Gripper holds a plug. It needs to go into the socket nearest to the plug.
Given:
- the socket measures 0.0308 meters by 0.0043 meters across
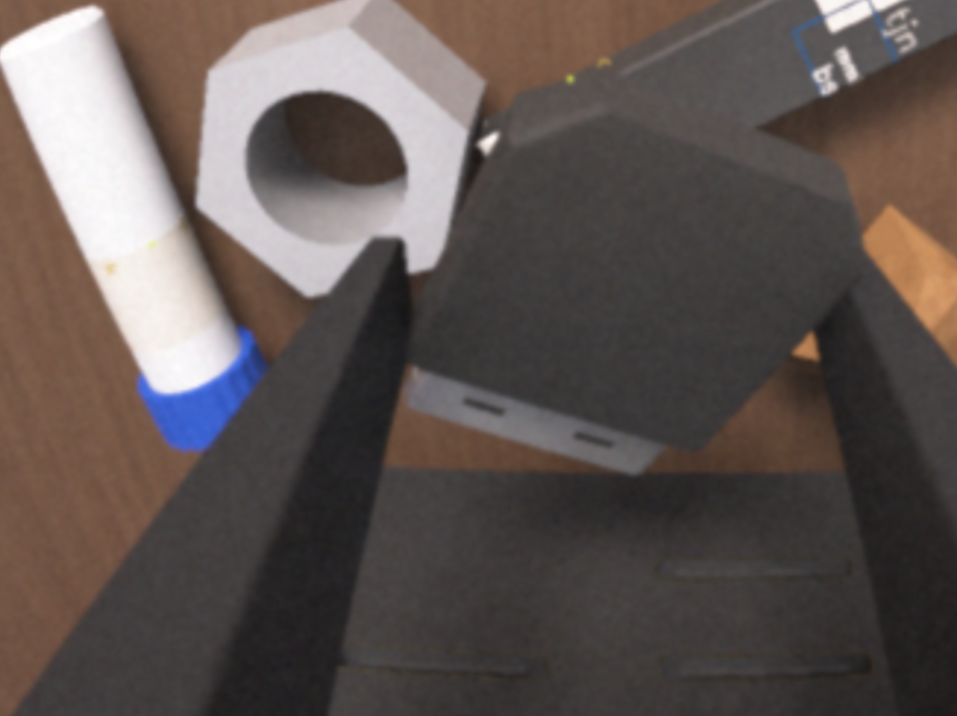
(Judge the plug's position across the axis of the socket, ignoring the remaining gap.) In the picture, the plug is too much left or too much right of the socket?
Too much right

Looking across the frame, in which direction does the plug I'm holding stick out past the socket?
To the right.

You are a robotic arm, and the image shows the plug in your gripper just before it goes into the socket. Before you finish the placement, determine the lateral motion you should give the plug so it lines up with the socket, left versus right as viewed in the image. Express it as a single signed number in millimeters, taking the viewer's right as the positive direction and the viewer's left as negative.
-14 mm

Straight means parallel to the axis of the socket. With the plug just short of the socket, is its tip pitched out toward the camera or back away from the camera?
Back away from the camera

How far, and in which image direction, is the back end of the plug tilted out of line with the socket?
20.0° to the right

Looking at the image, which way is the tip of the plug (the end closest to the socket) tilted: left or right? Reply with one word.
left

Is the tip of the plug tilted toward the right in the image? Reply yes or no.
no
